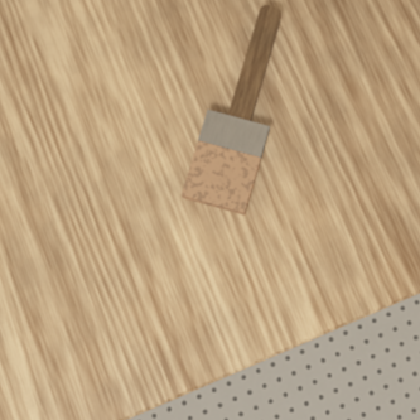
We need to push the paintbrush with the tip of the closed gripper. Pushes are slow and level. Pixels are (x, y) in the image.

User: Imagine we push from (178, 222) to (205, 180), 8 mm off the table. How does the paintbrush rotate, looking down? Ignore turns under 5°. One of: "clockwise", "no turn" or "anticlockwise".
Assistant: no turn
